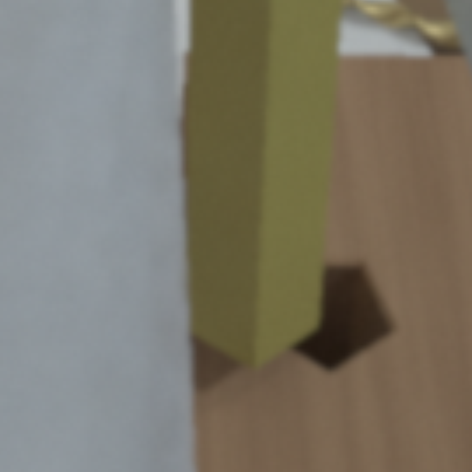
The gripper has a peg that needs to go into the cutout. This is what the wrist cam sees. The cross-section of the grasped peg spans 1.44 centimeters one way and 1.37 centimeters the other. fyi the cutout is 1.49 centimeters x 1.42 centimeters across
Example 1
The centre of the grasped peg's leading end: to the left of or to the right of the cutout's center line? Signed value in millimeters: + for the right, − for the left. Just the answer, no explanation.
-8.1
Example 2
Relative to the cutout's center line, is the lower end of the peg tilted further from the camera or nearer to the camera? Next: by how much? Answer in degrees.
Nearer, 0.4°
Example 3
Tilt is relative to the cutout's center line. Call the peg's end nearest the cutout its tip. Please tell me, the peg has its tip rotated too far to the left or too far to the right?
Too far to the right.
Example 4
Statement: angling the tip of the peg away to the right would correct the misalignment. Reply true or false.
false
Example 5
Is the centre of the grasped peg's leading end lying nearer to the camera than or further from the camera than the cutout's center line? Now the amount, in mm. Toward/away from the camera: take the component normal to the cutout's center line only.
Nearer, 5.1 mm
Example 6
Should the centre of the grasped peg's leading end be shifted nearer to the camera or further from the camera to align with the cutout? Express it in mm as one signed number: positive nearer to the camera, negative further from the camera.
-5.1
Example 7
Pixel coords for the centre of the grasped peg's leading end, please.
(250, 309)
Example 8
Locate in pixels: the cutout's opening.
(324, 308)
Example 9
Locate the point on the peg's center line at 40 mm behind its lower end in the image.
(262, 43)
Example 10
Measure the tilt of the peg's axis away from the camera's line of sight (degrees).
37.5°
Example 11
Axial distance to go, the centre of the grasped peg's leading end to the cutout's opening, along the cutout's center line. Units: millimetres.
4.7 mm
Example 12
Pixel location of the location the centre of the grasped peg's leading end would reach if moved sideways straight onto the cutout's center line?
(328, 281)
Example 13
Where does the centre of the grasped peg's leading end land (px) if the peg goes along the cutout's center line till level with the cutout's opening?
(248, 336)
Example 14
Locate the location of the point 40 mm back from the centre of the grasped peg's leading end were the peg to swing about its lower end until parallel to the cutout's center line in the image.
(275, 47)
